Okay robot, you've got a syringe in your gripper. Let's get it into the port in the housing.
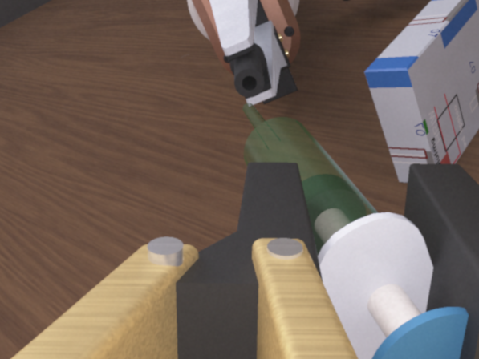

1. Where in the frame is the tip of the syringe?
[248, 108]

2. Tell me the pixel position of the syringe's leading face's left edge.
[242, 109]

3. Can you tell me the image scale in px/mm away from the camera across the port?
3.3

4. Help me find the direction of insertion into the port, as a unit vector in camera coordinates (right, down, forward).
[0.00, -0.35, 0.94]

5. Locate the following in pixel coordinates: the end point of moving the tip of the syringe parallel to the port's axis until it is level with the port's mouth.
[246, 82]

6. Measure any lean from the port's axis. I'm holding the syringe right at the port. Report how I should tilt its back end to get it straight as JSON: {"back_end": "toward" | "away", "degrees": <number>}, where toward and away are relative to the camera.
{"back_end": "toward", "degrees": 7}

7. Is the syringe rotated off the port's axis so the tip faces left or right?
Left

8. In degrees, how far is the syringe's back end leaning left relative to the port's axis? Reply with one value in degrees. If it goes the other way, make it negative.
-14
